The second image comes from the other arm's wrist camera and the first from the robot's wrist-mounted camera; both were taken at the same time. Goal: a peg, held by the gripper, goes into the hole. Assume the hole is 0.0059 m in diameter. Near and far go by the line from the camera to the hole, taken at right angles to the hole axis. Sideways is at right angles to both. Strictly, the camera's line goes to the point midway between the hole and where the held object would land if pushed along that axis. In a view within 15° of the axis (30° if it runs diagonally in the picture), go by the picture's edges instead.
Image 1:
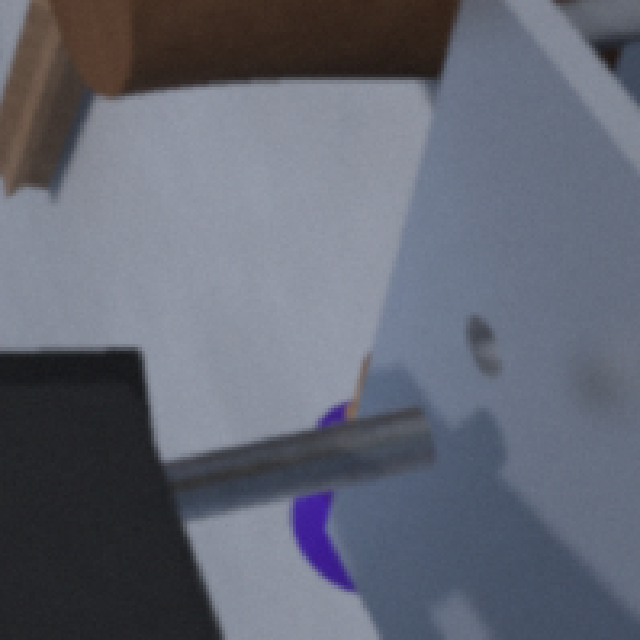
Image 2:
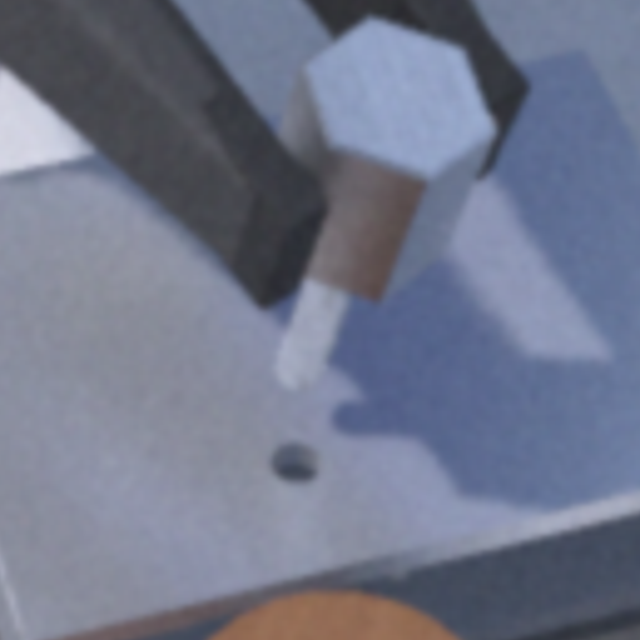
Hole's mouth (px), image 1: (483, 347)
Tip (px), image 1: (425, 435)
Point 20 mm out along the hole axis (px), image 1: (289, 403)
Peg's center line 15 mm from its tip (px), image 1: (263, 472)
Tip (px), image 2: (299, 371)
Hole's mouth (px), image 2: (296, 463)
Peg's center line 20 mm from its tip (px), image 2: (338, 263)
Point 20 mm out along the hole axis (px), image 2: (302, 345)
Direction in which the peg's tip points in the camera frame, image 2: [-0.21, 0.44, 0.87]
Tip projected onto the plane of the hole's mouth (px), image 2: (296, 422)
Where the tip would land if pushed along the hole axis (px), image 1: (511, 409)

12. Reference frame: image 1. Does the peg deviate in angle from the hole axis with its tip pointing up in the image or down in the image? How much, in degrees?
4 degrees down

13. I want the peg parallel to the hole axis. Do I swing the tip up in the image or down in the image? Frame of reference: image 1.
Up

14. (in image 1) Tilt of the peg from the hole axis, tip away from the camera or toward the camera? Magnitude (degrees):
11 degrees toward

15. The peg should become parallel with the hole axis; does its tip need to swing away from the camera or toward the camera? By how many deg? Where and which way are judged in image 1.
11 degrees away
